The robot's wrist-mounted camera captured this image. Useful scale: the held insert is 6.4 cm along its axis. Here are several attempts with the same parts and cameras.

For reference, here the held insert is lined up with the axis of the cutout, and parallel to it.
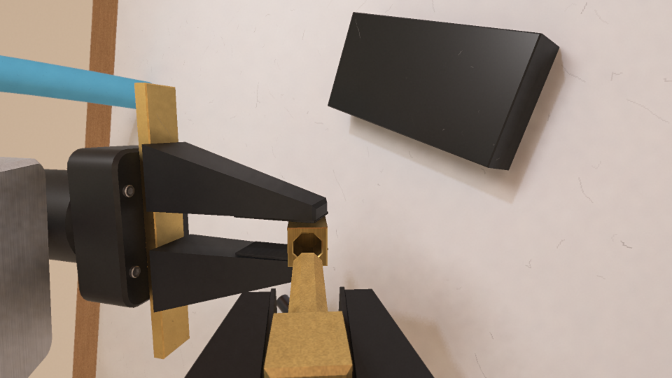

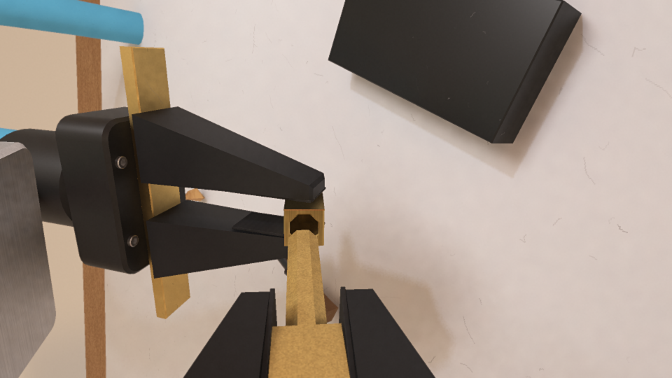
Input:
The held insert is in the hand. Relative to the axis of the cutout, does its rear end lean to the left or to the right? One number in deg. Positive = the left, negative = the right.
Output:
-2
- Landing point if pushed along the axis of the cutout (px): [303, 216]

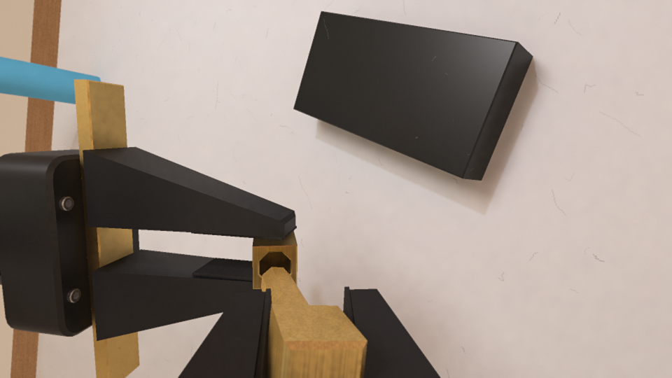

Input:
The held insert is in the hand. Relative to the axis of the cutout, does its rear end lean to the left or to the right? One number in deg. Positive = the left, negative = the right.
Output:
-6
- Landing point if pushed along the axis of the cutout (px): [275, 272]

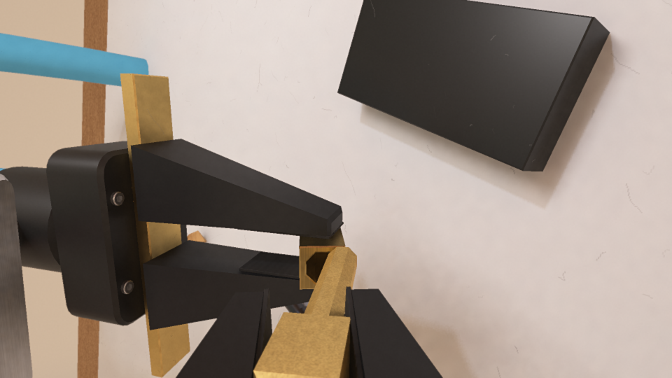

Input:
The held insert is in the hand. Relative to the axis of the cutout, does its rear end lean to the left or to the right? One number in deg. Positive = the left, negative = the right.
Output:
12
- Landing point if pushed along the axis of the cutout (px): [342, 258]

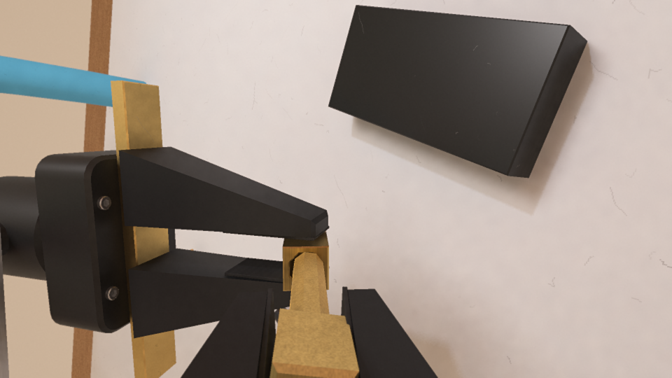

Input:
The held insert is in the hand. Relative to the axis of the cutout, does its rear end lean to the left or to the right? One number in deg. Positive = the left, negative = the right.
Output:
0
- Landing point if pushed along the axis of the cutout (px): [308, 265]
